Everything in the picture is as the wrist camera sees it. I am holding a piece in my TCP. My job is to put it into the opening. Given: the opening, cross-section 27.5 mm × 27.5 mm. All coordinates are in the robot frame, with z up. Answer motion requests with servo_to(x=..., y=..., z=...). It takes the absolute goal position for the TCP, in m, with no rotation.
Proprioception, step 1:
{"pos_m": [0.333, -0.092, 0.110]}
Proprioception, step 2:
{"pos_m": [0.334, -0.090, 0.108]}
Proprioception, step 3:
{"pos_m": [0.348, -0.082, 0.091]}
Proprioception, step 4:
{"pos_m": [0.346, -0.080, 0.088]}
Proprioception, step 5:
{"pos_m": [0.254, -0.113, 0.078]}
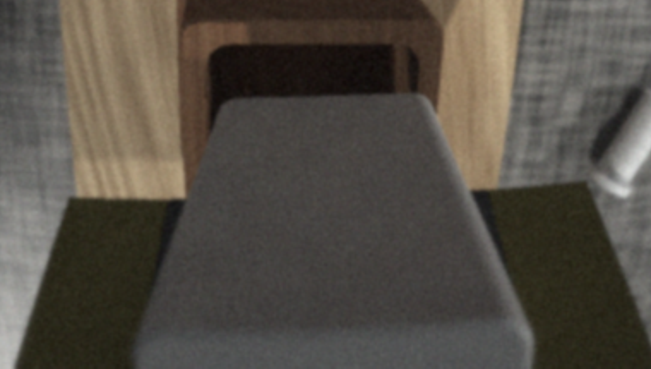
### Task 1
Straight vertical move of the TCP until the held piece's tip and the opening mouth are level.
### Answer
servo_to(x=0.254, y=-0.113, z=0.068)
